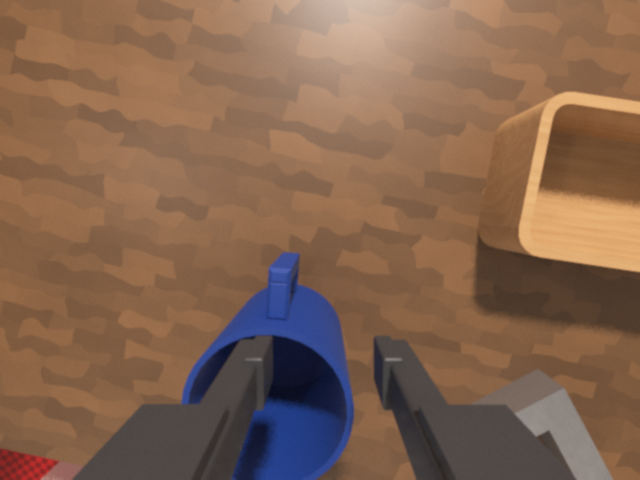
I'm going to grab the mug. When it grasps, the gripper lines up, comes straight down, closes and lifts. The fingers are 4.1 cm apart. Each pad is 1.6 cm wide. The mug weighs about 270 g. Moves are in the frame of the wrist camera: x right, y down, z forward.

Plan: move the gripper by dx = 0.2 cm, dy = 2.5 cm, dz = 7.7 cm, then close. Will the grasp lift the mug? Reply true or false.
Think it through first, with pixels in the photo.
Open fingertips: [293, 352] and [356, 352]
Their height above the table: 5.2 cm
Way in: clear.
The fingers overlap it by 4.7 cm from their tips.
Width at the pads: 0.7 cm
Once gripped, the pads press on it about 10° from head-on.
Weight: about 270 g
Center of mass: [282, 351], 4.0 cm horizontally from the middle of where it's gripped
The pads can hold that.
Answer: true

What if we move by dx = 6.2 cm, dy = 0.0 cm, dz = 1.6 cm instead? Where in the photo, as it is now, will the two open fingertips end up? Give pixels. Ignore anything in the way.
[414, 344] and [503, 344]

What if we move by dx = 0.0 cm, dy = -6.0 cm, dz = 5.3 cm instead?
[286, 219] and [357, 218]
